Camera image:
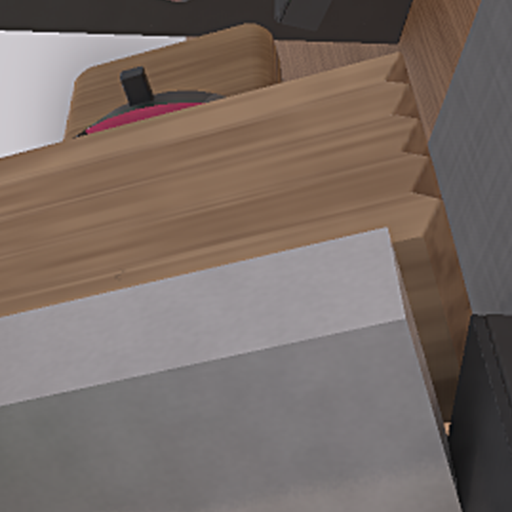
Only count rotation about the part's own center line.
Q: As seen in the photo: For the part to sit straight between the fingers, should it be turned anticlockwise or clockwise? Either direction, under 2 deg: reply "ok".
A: Clockwise

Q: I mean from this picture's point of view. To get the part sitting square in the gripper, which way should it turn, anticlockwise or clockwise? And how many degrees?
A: Clockwise, 20 deg

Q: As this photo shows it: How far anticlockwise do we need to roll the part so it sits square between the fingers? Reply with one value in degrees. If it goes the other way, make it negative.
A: -20

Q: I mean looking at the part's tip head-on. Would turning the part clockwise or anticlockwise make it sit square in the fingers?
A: Anticlockwise
